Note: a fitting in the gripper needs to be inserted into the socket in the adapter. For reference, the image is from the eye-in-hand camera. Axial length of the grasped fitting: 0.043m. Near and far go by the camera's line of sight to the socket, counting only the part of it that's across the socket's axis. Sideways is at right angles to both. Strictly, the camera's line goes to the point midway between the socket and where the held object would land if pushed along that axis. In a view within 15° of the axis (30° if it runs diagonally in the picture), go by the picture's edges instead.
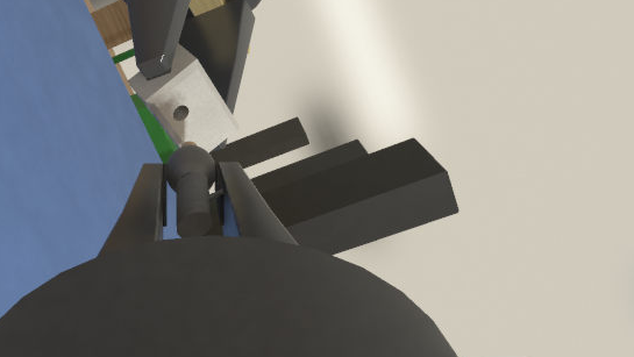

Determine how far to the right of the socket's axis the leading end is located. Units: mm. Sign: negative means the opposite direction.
-5.4
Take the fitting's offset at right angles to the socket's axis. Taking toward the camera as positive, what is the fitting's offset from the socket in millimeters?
-2.8 mm
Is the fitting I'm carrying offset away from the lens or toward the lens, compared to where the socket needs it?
It's offset away from the lens.
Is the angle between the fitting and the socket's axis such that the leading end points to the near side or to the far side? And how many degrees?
23° to the far side
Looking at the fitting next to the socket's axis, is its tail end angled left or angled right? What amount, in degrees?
14° left
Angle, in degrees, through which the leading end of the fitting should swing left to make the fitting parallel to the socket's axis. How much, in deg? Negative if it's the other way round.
14
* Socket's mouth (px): (181, 113)
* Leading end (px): (189, 148)
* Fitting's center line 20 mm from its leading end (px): (191, 179)
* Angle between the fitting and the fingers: 0°
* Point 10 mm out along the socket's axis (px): (196, 128)
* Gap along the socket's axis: 11.2 mm
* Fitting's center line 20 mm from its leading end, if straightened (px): (223, 186)
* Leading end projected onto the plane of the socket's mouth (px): (172, 130)
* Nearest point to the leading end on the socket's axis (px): (198, 130)
